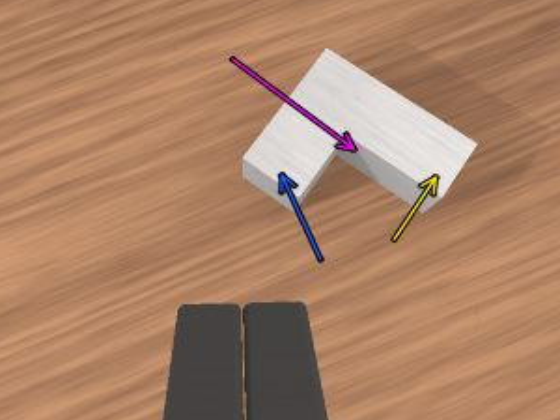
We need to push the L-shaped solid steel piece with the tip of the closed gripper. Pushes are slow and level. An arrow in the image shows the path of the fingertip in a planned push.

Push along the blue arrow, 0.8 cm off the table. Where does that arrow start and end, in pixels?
From (320, 259) to (282, 175)

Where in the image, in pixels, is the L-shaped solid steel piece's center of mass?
(349, 139)

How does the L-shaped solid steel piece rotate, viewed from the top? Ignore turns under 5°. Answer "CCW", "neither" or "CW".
CW
